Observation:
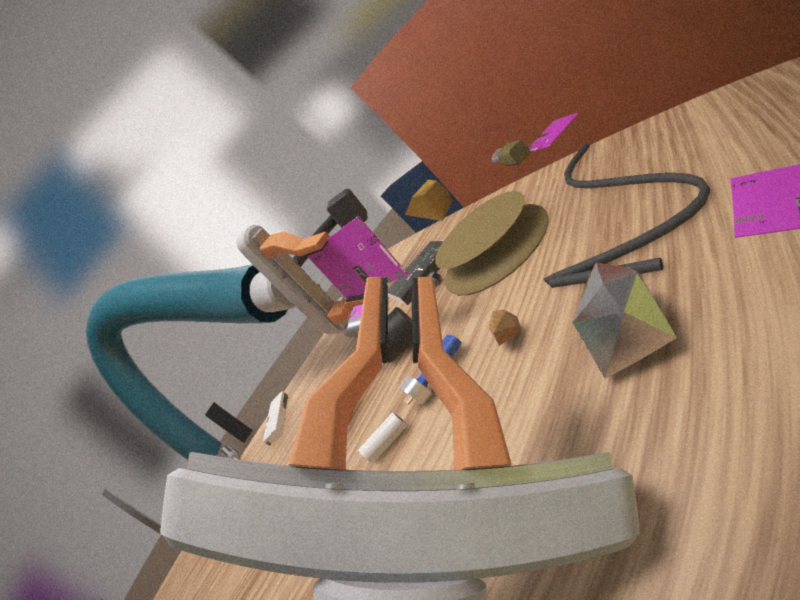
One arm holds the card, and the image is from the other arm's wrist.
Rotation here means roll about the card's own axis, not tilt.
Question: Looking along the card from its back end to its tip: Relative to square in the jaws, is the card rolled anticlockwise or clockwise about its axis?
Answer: Anticlockwise

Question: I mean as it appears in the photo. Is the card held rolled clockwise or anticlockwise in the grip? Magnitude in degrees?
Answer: 7° clockwise

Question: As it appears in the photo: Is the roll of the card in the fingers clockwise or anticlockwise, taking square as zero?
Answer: Clockwise
